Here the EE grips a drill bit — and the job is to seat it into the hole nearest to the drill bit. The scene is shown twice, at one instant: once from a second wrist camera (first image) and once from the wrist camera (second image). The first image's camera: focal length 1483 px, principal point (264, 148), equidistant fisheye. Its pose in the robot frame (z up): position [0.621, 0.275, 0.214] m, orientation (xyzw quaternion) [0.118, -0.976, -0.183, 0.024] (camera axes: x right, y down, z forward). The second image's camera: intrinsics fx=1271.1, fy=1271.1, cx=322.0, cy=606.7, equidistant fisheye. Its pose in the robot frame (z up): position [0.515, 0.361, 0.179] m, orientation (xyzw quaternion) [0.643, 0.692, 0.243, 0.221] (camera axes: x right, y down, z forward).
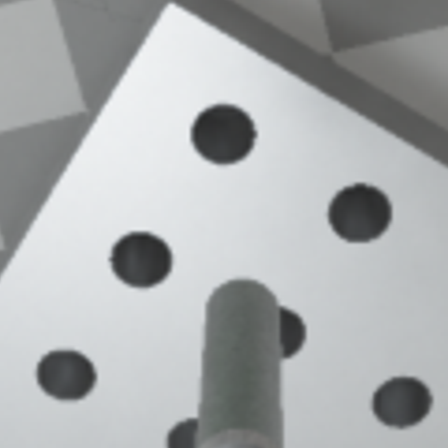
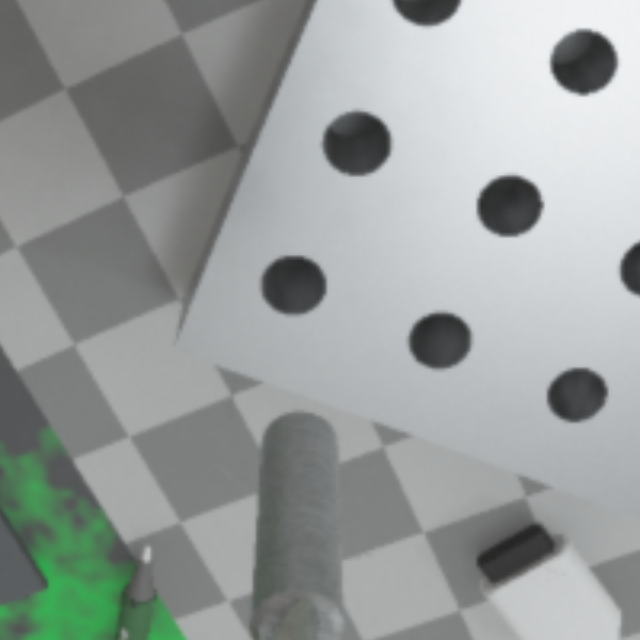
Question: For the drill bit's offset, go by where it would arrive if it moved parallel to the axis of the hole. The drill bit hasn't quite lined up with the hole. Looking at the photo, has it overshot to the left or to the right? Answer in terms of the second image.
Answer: It has overshot to the right.
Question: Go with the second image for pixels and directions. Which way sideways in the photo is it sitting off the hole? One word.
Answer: right
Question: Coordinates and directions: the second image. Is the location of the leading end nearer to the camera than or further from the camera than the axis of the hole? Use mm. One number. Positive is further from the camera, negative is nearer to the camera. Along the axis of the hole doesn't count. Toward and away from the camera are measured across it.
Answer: -4.3
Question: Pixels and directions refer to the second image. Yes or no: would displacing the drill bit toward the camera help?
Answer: No
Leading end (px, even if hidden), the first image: (242, 307)
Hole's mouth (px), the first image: (223, 134)
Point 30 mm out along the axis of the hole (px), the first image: (219, 204)
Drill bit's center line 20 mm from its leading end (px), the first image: (241, 382)
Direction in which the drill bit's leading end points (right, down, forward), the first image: [0.00, -0.36, 0.93]
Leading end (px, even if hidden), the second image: (300, 440)
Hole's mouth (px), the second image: (293, 285)
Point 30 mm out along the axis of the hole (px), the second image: (291, 364)
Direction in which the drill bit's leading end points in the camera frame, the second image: [-0.01, -0.62, 0.78]
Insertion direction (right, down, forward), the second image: [-0.01, -0.62, 0.78]
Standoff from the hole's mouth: 60.0 mm
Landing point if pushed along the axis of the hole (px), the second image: (303, 263)
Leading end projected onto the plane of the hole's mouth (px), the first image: (245, 147)
